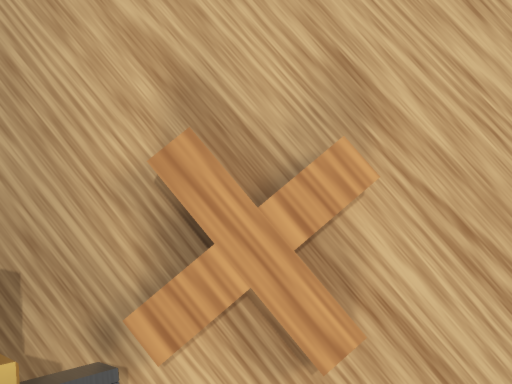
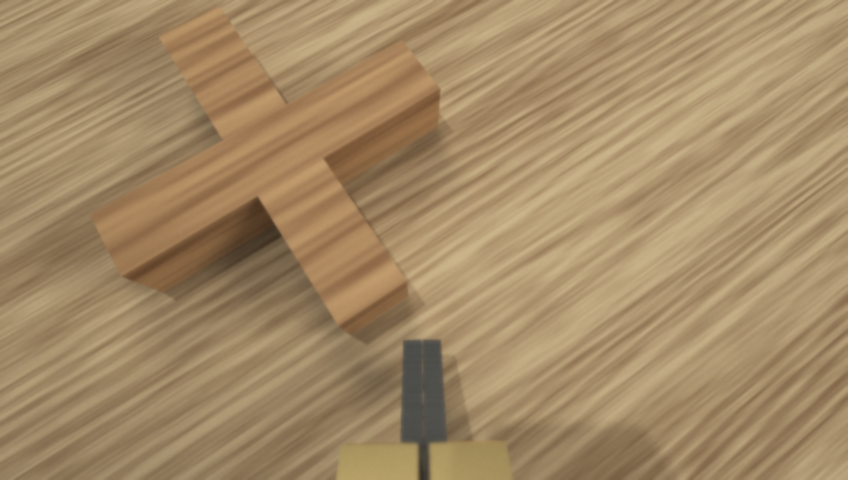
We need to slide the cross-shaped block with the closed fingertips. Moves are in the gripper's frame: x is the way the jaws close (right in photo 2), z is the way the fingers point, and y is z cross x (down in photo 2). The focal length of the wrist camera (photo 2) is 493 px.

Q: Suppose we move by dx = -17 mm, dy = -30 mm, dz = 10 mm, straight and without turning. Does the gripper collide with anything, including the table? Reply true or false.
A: true

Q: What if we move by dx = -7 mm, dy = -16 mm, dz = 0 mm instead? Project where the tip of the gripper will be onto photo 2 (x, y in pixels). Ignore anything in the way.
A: [394, 320]

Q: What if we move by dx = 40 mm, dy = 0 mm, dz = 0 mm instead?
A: [573, 361]
